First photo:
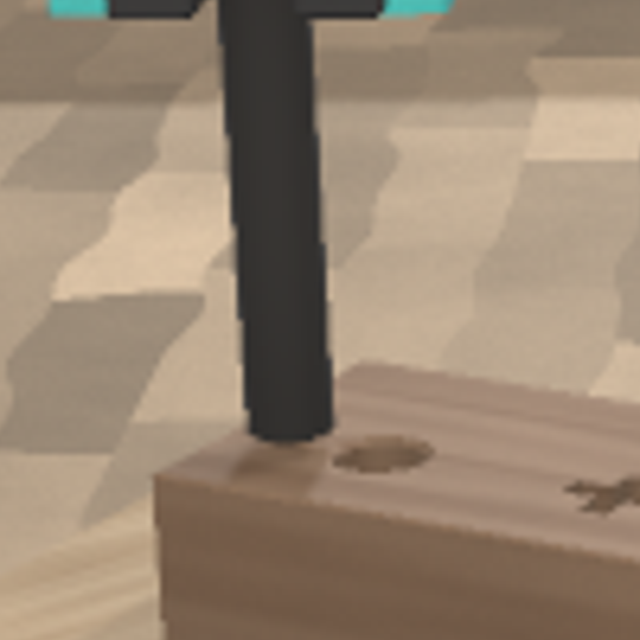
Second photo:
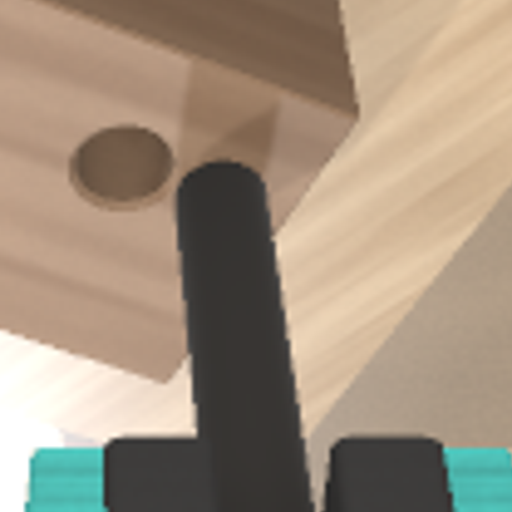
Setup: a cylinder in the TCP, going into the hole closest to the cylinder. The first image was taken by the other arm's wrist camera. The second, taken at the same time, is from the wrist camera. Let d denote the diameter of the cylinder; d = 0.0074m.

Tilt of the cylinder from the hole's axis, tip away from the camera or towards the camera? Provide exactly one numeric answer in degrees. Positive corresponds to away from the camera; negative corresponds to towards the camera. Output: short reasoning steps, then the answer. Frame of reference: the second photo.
If it were straight, the cylinder would be seen about 41° from end-on
It's seen about 38° from end-on
Its tail end leans 41 - 38 = 3° towards the camera, so its tip points away from the camera
Answer: 3
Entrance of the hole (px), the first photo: [379, 453]
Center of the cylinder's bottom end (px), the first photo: [290, 426]
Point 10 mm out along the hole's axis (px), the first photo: [374, 337]
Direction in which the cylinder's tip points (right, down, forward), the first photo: [0.05, 0.86, 0.51]
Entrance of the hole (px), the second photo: [125, 168]
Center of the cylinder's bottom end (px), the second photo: [220, 197]
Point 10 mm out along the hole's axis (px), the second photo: [129, 253]
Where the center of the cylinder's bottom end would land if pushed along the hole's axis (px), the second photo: [218, 183]
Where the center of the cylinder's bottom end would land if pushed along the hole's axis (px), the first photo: [291, 447]

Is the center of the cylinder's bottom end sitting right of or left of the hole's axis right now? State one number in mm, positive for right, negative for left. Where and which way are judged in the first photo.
-7.3

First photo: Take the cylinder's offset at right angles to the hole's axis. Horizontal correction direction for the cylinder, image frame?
right
